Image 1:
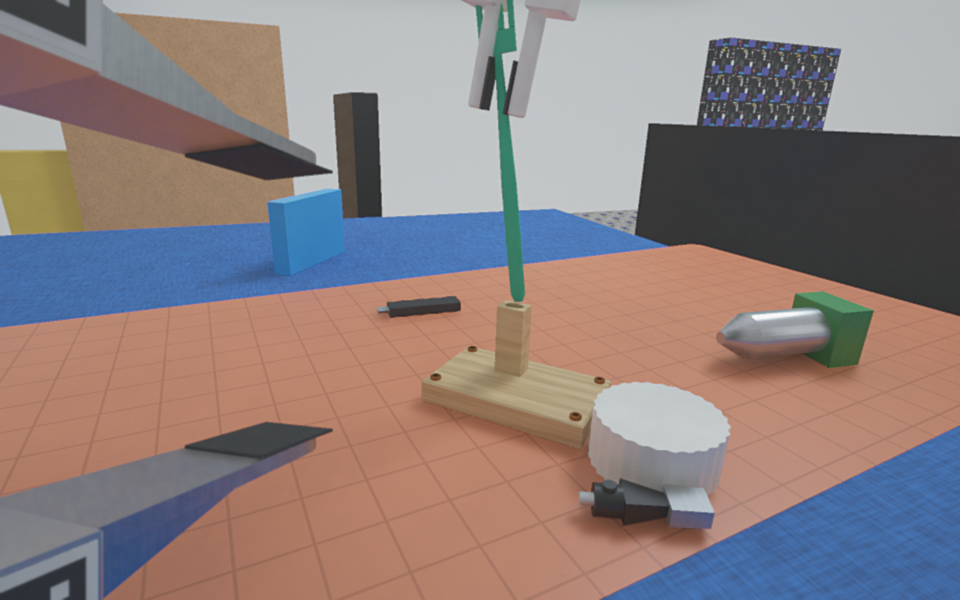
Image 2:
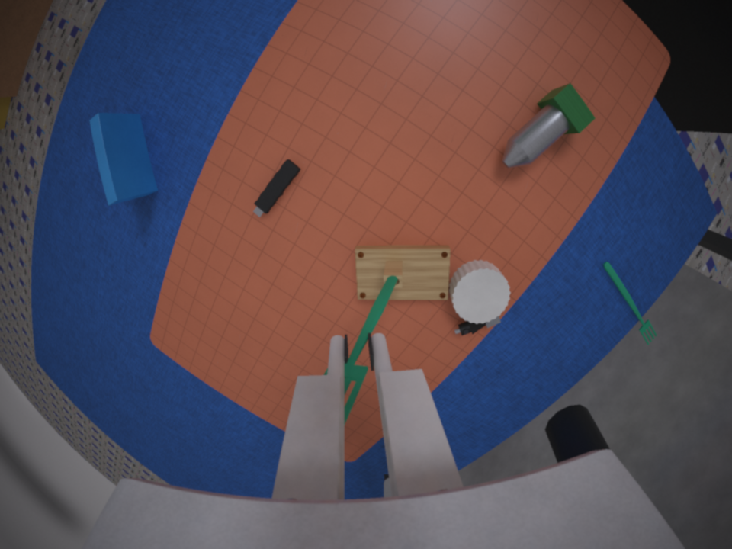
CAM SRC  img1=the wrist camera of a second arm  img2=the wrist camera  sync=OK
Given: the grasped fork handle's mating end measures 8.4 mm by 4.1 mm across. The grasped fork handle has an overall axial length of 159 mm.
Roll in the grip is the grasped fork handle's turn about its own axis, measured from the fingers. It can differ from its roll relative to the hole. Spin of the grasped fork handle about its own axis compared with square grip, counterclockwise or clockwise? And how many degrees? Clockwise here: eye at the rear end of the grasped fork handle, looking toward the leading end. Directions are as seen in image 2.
0 deg

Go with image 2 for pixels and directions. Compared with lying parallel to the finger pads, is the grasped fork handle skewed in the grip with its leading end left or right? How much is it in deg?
Right, 17 deg

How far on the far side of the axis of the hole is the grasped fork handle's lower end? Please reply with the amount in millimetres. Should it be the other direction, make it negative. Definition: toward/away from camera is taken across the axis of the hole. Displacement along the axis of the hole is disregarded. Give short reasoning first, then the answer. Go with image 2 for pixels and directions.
Image 2: leading end at x=393, y=277, hole at x=393, y=281
Image 1: leading end at x=518, y=301, hole at x=514, y=305
Let g be the gap along the axis, d the offset away from image 2's camera, and s the offset to the right in image 2
s ≈ 0.0 mm
In image 2 it looks -3.6 mm out along the axis: 0.37 g + 0.93 d = -3.6
In image 1 it looks 2.4 mm out along the axis: 0.94 g - 0.3 d - 0.16 s = 2.4
Solving: g = 1.2 mm, d = -4.3 mm
Final answer: -4.3

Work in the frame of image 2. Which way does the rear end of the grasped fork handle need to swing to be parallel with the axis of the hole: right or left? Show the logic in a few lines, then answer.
Leading end at x=393, y=277
50 mm back along its center line: x=380, y=303
If it were straight, that would be at x=391, y=304
The difference has a component of 10.7 px left
At about 1.5 px/mm, that's 10.7 / 1.5 = 7.1 mm
Its rear end leans asin(7.1 / 50) = 8° that way, so its leading end points right
Final answer: Right
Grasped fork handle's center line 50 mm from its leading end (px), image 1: x=510, y=206
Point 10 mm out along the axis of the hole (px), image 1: x=515, y=287
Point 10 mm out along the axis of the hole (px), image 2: x=392, y=286
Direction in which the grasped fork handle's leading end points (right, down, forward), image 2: [0.25, -0.35, 0.90]
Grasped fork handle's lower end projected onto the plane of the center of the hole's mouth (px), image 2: x=393, y=276
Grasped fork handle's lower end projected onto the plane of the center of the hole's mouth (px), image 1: x=518, y=303

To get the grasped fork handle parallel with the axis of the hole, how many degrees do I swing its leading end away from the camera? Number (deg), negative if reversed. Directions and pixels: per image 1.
+4

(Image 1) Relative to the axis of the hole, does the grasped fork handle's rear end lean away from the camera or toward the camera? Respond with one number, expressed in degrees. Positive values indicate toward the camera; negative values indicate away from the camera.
-4
